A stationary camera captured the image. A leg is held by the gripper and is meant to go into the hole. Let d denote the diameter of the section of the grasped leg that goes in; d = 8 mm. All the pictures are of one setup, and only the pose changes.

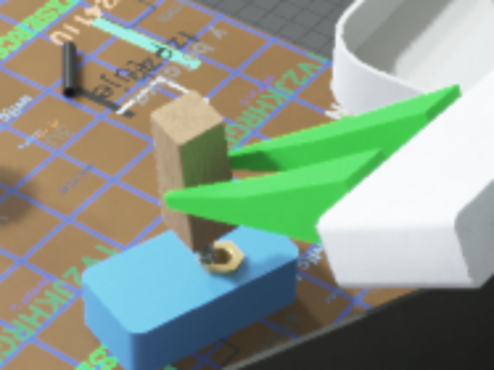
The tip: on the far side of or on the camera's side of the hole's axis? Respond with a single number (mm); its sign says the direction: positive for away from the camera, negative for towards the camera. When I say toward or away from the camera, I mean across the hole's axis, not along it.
-5.3
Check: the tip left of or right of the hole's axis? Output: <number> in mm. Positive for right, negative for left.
-5.8
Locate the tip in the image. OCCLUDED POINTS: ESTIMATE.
(206, 258)
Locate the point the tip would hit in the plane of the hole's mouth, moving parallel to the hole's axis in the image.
(206, 264)

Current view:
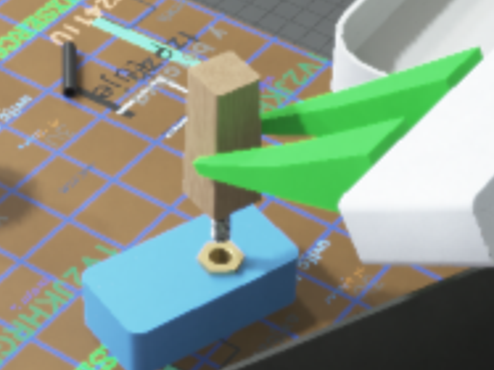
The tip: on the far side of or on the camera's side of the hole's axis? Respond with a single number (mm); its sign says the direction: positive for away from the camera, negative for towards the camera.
0.0
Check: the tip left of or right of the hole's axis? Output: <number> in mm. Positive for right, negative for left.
0.0
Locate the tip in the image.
(221, 236)
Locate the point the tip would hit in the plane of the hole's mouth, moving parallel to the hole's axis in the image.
(220, 255)

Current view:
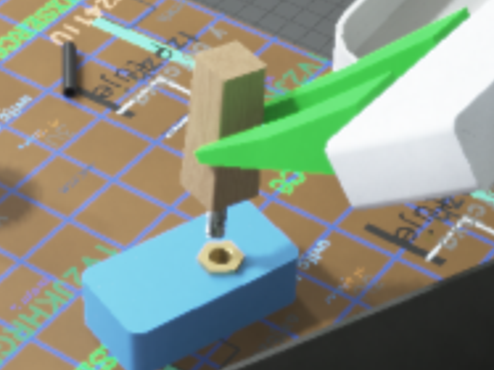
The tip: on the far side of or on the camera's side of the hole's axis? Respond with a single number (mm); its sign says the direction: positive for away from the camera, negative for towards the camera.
1.5
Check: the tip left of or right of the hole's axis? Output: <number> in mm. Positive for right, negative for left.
-2.2
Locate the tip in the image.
(215, 233)
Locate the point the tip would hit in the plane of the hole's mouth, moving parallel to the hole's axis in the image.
(215, 253)
